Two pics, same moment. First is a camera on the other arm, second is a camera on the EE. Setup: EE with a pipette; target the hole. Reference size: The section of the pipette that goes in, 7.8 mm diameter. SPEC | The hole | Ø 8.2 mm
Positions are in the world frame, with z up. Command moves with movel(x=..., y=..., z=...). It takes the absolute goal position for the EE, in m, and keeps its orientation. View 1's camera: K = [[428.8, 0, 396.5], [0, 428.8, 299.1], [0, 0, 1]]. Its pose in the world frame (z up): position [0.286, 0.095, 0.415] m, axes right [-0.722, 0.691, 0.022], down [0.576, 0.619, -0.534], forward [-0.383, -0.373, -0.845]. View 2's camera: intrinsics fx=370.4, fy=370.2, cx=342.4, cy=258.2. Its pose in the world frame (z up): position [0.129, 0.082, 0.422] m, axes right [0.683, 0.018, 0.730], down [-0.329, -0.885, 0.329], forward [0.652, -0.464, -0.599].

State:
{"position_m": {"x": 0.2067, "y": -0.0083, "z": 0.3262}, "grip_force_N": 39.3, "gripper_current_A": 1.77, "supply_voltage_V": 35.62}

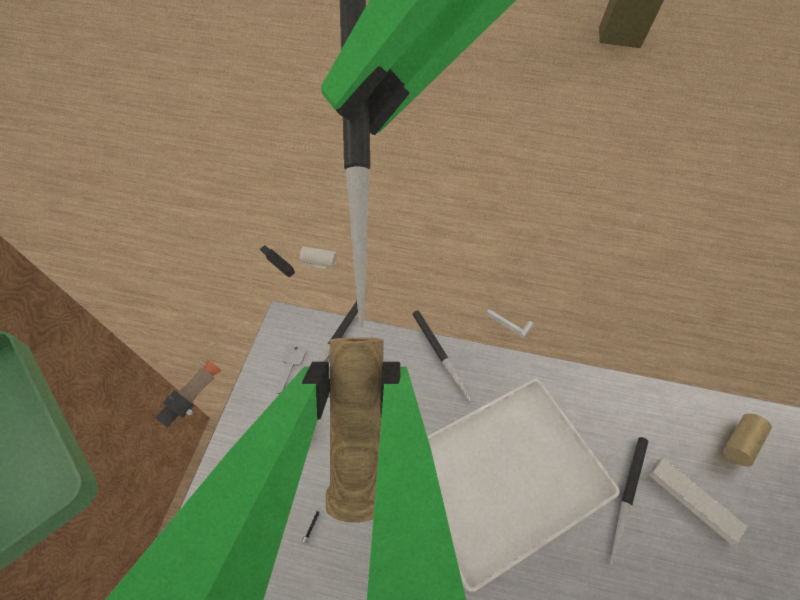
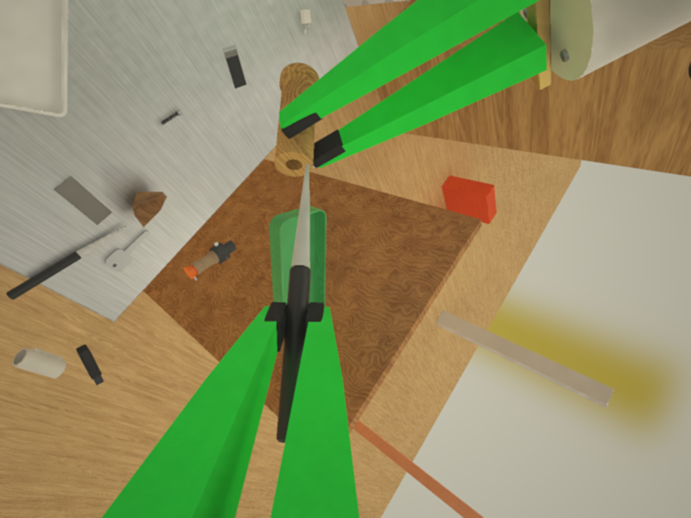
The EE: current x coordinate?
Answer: 0.2067
